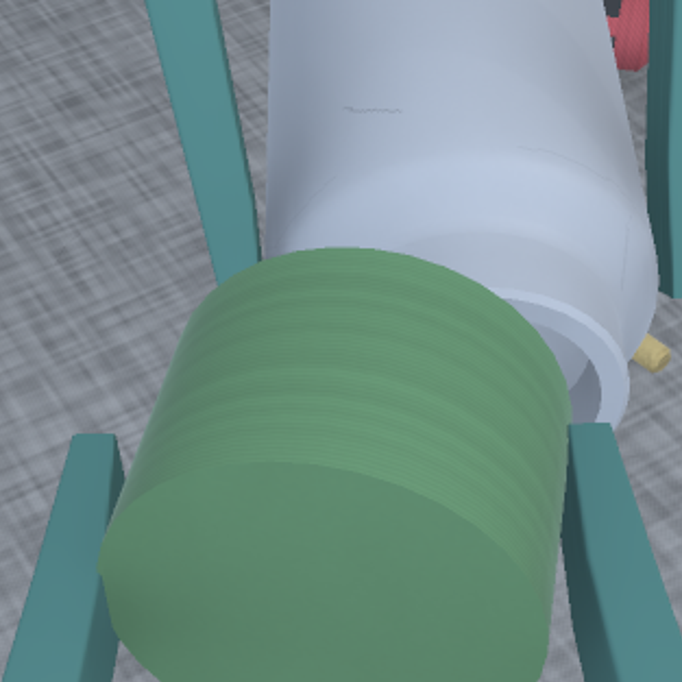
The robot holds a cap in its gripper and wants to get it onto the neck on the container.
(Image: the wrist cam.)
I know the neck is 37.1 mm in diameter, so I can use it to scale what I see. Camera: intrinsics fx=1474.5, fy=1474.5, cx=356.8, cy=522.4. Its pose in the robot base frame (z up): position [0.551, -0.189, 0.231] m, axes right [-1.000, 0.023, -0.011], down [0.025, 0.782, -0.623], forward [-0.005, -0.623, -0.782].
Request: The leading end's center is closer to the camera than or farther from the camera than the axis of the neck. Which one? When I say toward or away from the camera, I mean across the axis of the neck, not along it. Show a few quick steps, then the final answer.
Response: Leading end at (370, 407), neck at (470, 408)
Gap along the axis ≈ 13.1 mm
Pushed straight on, it lands at (366, 316)
Its miss has a component of 98.3 px closer to the camera
Scale that way ≈ 6.12 px/mm
Offset = 98.3 / 6.12 = 16.1 mm
=> Closer
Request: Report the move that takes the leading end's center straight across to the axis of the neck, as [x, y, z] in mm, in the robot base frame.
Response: [-11.9, -0.4, -15.3]
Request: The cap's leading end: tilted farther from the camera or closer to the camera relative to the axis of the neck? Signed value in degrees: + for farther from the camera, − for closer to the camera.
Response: 6
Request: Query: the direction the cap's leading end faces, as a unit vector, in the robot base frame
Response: [-0.19, -0.98, -0.06]
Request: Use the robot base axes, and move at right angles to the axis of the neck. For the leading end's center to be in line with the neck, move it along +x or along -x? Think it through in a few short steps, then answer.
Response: Move right ≈ 10.8 mm, along [-1.00, 0.00, 0.07]
Move farther from the camera ≈ 16.1 mm, along [-0.07, -0.03, -1.00]
x: 10.8 × -1.0 + 16.1 × -0.07 = -11.9 mm
=> -x
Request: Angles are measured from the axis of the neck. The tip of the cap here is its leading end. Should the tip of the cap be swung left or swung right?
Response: It should be swung left.
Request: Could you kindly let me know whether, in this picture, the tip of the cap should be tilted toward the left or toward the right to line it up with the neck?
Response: The tip should be tilted toward the left.
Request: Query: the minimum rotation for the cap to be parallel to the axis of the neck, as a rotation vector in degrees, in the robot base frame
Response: [-5, 0, 11]
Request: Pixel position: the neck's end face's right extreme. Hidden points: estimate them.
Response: (623, 397)
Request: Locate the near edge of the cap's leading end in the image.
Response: (357, 245)
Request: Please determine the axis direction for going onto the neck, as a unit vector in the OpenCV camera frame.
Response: [-0.02, -0.80, 0.60]
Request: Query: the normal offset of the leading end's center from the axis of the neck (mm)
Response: 19.4
